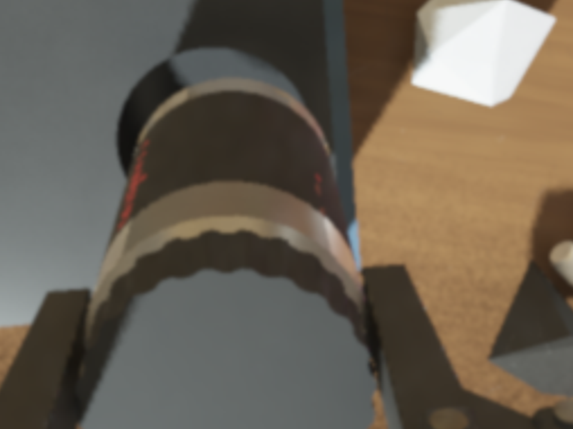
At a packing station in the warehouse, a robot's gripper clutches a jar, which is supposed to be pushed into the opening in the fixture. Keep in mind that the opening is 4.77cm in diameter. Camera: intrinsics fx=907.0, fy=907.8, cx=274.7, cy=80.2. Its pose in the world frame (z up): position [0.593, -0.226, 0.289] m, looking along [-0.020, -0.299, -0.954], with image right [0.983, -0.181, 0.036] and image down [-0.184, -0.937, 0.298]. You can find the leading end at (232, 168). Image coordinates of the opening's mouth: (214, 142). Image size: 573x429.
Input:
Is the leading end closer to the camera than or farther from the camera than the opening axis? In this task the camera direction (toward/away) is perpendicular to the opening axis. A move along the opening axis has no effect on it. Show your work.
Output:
Leading end at (232, 168), opening at (214, 142)
Gap along the axis ≈ 9.3 mm
Pushed straight in, it lands at (232, 153)
Its miss has a component of 10.2 px farther from the camera
Scale that way ≈ 3.82 px/mm
Offset = 10.2 / 3.82 = 2.7 mm
Answer: Farther
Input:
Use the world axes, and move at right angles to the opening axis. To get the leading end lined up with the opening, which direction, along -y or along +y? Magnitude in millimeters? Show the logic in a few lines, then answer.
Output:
Move right ≈ -4.6 mm, along [0.97, -0.24, 0.00]
Move farther from the camera ≈ -2.7 mm, along [-0.24, -0.97, 0.00]
y: -4.6 × -0.24 + -2.7 × -0.97 = 3.7 mm
Answer: +y, 3.7 mm
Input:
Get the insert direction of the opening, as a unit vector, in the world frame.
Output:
[0.00, 0.00, -1.00]
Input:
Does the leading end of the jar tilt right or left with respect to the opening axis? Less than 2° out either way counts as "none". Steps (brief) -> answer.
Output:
Leading end at (232, 168)
50 mm back along its center line: (230, 275)
If it were straight, that would be at (230, 275)
The difference has a component of 0.0 px right
At about 5.49 px/mm, that's 0.0 / 5.49 = 0.0 mm
Its back end leans asin(0.0 / 50) = 0° that way
Answer: none
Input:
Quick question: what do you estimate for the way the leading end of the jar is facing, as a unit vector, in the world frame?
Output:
[0.00, 0.00, -1.00]
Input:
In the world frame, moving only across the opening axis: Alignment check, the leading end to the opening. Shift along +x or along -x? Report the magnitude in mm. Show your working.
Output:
Move right ≈ -4.6 mm, along [0.97, -0.24, 0.00]
Move farther from the camera ≈ -2.7 mm, along [-0.24, -0.97, 0.00]
x: -4.6 × 0.97 + -2.7 × -0.24 = -3.8 mm
Answer: -x, 3.8 mm
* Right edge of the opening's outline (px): (311, 146)
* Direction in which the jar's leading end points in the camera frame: [-0.04, -0.30, 0.95]
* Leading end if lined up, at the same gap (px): (213, 156)
